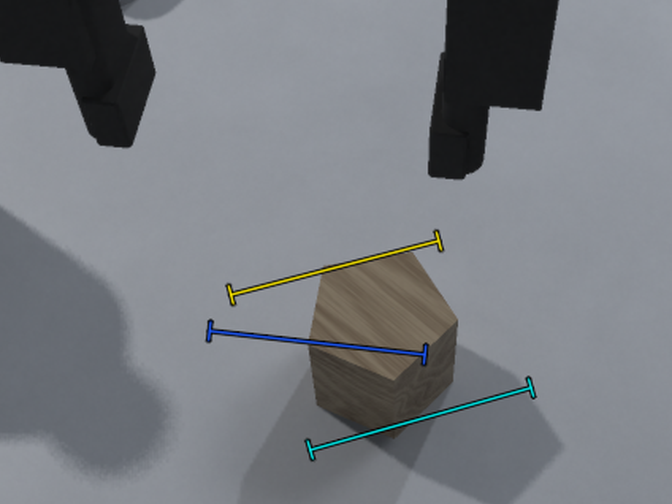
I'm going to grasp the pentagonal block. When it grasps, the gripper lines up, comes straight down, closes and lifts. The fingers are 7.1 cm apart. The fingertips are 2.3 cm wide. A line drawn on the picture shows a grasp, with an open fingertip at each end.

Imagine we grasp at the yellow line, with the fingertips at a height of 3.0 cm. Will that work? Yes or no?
Yes
